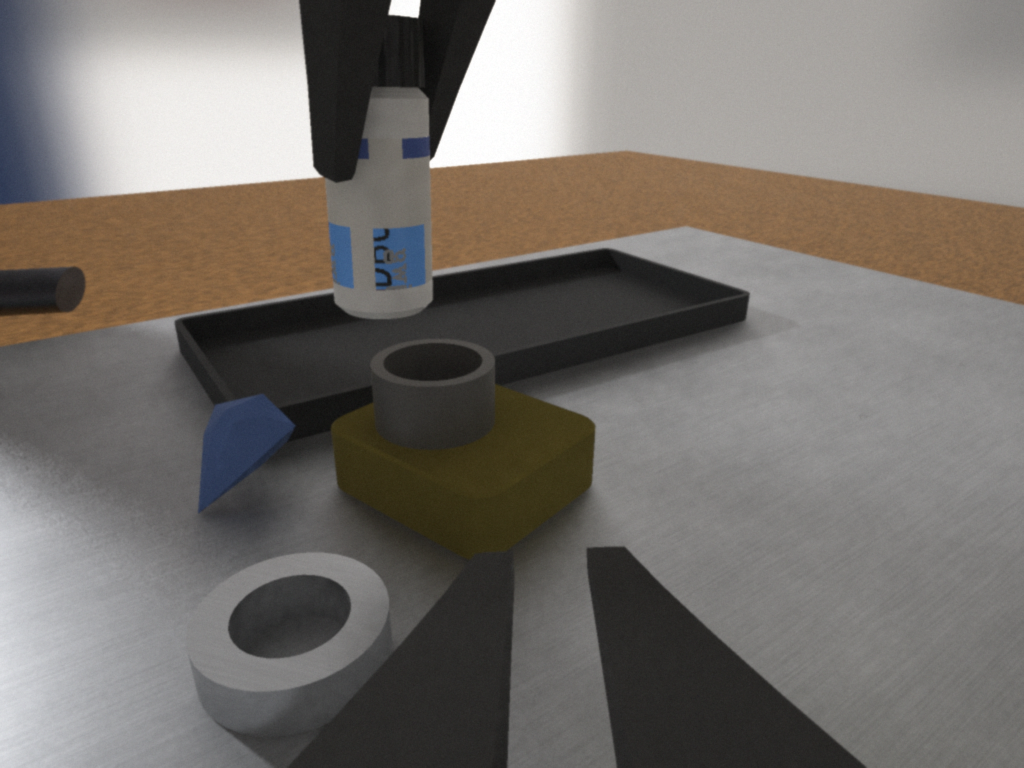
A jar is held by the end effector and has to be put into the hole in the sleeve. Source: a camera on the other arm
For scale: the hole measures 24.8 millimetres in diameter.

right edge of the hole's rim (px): (482, 358)
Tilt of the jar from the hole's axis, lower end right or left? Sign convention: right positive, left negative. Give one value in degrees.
-1
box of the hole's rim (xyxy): [383, 343, 482, 381]
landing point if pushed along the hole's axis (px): (390, 386)
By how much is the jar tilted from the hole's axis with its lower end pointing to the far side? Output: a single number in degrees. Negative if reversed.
-2
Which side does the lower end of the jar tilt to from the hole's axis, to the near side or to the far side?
near side
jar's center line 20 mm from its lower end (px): (380, 215)
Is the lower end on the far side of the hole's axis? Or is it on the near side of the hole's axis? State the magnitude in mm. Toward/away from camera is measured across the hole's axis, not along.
near side, 14.1 mm
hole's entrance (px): (433, 360)
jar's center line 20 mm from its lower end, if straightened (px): (378, 215)
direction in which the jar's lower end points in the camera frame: [-0.02, 0.92, 0.38]
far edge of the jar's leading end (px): (385, 296)
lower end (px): (384, 307)
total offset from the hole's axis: 17.6 mm
